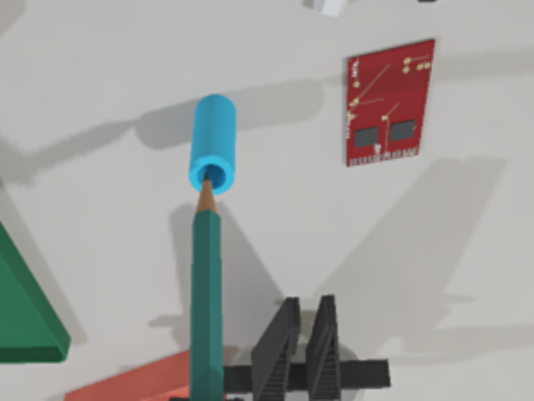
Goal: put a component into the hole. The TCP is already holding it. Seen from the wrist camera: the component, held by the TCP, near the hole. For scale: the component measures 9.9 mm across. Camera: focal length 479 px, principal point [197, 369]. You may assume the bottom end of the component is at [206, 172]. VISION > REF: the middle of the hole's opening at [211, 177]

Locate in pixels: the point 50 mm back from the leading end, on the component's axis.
[206, 285]

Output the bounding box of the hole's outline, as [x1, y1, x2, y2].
[196, 164, 226, 189]

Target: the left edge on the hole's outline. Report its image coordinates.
[196, 175]

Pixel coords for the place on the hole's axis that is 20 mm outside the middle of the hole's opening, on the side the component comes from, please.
[209, 214]

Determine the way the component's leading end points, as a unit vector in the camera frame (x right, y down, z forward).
[0.01, -0.89, 0.46]

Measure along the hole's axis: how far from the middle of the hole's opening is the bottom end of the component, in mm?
5.6 mm

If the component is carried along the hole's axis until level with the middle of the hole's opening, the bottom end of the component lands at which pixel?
[207, 162]

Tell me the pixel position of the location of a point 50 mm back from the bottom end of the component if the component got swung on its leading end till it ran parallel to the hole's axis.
[198, 279]

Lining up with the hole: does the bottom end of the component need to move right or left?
Right

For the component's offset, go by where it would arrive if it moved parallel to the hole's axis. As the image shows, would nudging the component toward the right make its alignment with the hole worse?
No

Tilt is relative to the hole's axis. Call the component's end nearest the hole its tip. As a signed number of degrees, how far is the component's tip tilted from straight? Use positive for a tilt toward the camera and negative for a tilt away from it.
+3°

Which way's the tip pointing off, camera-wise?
Toward the camera.

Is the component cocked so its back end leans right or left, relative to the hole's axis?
Right

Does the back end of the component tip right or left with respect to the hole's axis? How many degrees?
Right, 3 degrees

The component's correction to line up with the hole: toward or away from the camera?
Away

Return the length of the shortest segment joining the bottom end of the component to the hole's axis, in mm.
6.4 mm
